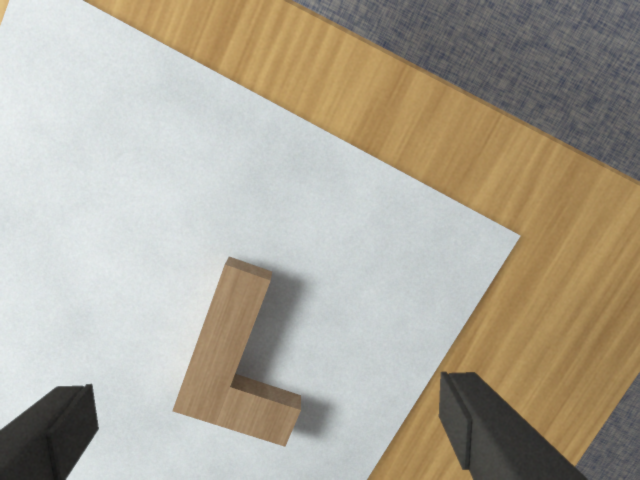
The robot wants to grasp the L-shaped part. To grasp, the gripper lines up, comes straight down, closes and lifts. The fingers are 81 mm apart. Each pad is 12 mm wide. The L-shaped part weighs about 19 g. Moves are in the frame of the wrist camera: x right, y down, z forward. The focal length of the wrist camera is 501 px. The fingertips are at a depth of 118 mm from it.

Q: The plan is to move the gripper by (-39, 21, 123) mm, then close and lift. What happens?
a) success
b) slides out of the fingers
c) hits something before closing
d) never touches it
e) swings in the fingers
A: a

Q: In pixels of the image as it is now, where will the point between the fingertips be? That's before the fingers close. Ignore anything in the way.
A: (215, 361)

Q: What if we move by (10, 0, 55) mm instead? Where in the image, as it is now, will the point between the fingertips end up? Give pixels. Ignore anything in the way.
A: (314, 349)

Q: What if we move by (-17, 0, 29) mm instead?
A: (220, 368)

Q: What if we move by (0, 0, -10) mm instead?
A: (264, 414)

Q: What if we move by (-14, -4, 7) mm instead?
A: (215, 374)

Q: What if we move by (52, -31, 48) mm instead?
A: (439, 259)

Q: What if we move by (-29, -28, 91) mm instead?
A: (221, 262)

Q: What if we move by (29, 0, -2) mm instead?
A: (395, 403)
